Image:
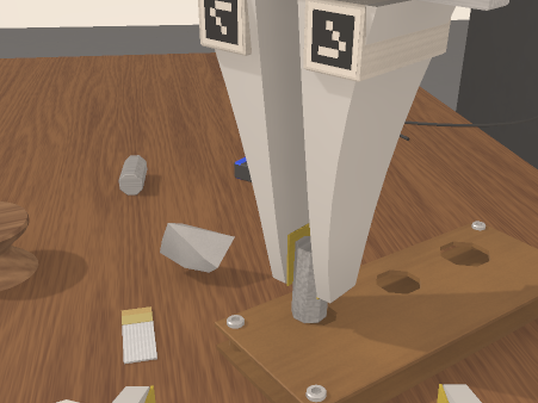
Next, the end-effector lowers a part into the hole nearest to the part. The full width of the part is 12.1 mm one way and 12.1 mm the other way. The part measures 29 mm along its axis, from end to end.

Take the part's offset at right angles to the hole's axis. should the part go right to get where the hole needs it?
yes
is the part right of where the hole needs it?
no
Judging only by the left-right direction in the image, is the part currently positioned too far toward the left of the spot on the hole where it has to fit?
Yes
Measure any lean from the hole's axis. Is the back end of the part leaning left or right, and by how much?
Right, 3°
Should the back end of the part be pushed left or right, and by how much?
Left, 3°
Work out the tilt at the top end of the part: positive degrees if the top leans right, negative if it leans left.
+3°
